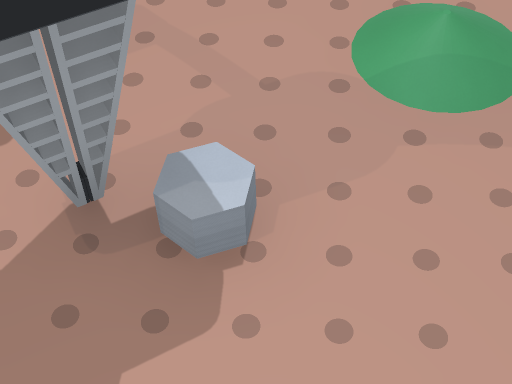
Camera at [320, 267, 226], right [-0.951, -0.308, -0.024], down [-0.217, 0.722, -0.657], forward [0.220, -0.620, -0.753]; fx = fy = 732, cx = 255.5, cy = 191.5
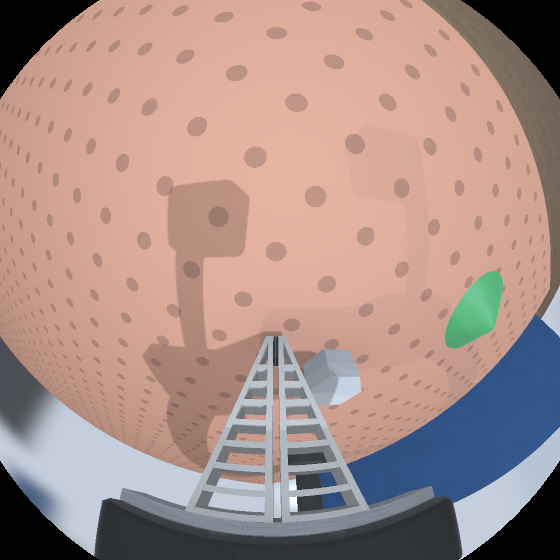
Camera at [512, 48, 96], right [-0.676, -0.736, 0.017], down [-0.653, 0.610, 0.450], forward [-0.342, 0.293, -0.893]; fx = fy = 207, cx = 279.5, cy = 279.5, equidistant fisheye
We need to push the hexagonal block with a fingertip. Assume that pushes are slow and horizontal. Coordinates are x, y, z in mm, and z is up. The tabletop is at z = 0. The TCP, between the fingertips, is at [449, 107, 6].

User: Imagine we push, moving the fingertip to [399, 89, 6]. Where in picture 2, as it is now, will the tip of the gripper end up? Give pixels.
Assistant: [344, 364]

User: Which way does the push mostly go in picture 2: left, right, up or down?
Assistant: right

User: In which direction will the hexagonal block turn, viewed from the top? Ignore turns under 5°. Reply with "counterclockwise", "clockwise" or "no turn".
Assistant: clockwise
